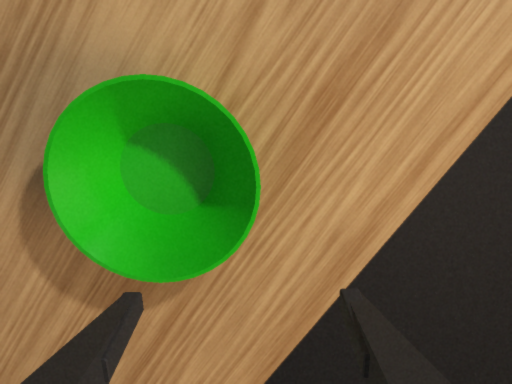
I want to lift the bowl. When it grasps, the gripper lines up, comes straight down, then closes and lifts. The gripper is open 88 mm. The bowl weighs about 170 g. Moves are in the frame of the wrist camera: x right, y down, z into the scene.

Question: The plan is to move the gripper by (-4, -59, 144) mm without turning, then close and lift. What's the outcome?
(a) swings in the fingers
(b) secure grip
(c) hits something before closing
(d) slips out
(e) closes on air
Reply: a
